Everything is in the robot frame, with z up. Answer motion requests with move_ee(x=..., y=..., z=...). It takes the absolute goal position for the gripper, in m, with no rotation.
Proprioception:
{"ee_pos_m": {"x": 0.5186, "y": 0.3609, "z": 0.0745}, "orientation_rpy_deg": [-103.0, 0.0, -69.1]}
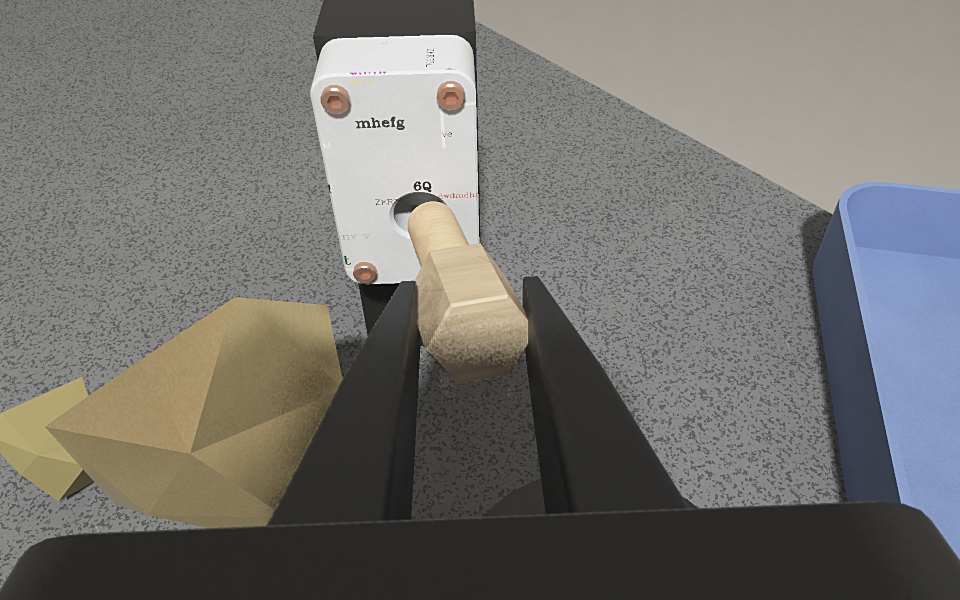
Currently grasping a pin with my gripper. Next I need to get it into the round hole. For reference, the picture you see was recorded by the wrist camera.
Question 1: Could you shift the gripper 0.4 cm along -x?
move_ee(x=0.5146, y=0.3609, z=0.0745)
